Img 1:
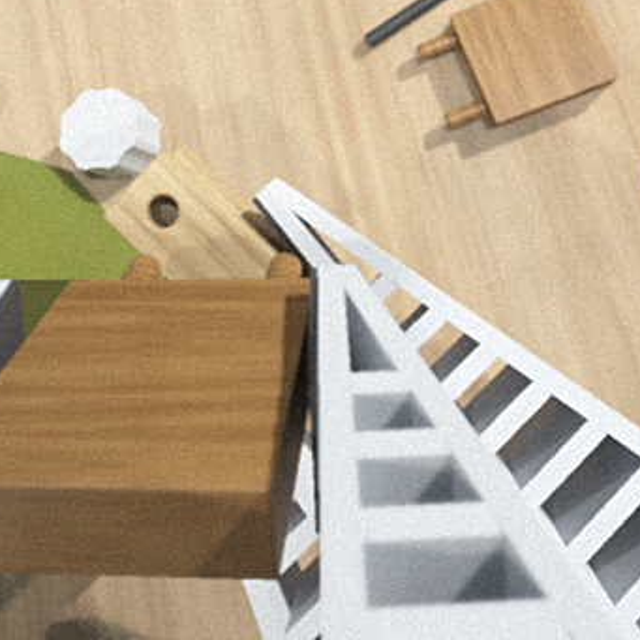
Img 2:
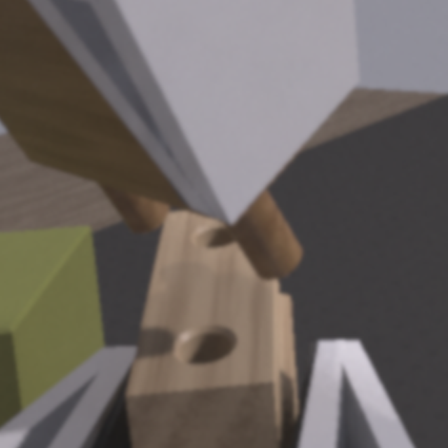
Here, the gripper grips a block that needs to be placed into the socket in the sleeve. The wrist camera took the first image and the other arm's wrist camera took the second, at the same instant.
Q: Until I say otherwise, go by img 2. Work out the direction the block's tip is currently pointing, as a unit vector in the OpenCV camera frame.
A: [0.36, 0.79, 0.50]

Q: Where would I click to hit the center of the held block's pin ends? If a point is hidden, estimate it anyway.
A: (211,240)

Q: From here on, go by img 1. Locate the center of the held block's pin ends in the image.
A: (215,266)

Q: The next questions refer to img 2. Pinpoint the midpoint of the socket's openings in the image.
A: (211,283)

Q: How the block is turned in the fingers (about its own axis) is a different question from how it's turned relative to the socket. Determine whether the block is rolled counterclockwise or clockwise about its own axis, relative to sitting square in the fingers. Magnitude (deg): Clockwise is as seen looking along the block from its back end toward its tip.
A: Counterclockwise, 1 degree

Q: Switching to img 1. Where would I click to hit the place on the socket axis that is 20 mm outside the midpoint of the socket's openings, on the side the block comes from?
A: (190,271)

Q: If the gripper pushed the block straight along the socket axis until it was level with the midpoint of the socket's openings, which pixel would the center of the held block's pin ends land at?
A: (220,263)

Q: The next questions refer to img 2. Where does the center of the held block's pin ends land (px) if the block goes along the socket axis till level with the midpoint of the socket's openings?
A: (216,292)

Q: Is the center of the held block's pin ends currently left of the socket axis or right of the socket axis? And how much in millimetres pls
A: 0 mm

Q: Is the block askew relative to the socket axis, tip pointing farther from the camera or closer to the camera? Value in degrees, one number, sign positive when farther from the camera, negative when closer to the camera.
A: +9

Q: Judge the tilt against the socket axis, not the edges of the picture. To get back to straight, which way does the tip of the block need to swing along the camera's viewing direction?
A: Toward the camera

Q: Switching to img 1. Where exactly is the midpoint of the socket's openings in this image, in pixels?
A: (210,258)

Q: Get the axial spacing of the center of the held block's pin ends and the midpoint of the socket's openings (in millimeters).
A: 6 mm

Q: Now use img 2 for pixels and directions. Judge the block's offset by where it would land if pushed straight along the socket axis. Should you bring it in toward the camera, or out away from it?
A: Out away from it

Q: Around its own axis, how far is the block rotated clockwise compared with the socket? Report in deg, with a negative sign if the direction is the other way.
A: -44

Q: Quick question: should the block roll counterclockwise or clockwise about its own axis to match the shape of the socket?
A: Clockwise

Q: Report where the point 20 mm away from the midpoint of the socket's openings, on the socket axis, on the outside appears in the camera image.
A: (196,115)

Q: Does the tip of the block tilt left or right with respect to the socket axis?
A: Right

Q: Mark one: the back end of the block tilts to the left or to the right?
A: left

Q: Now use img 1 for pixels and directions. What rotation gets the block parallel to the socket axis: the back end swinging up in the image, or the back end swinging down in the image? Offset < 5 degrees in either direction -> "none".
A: Up

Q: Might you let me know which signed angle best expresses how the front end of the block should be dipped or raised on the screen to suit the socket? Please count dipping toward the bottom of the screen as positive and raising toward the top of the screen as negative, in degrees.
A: +24°

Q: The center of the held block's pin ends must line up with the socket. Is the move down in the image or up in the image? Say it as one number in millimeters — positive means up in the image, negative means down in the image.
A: +1

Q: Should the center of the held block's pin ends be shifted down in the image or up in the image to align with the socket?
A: Up
